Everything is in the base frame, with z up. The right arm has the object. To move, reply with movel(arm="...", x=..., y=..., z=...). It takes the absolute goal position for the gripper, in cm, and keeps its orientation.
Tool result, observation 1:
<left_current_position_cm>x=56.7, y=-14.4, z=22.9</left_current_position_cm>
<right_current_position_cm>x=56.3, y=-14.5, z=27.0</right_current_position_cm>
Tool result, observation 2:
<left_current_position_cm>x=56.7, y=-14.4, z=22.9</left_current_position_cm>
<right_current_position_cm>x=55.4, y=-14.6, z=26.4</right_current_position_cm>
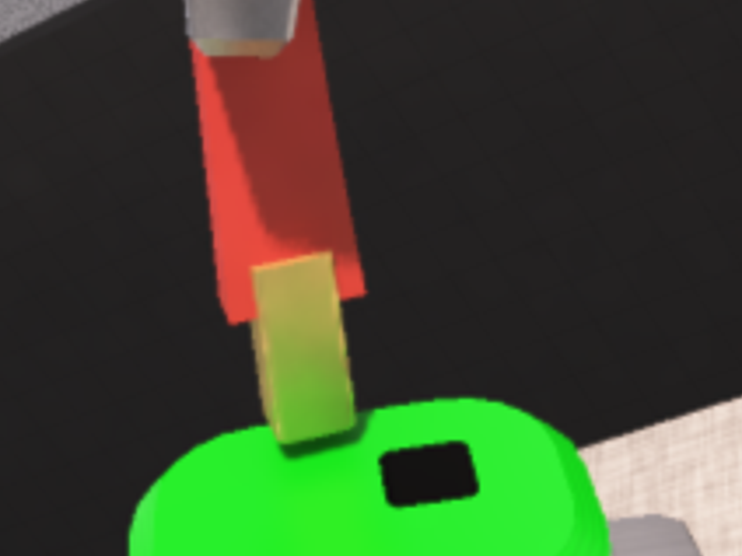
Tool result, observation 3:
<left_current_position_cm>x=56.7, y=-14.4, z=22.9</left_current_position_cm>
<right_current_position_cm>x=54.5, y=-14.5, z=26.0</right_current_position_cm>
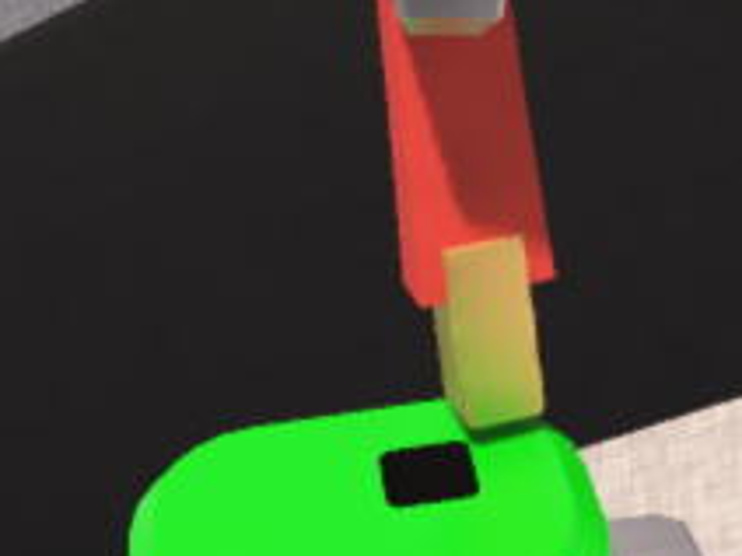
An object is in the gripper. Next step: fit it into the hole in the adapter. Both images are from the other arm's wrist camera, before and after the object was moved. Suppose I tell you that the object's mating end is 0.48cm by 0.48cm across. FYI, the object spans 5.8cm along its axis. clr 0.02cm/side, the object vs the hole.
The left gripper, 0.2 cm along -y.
movel(arm="left", x=56.7, y=-14.6, z=22.9)
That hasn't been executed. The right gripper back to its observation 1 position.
movel(arm="right", x=56.3, y=-14.5, z=27.0)
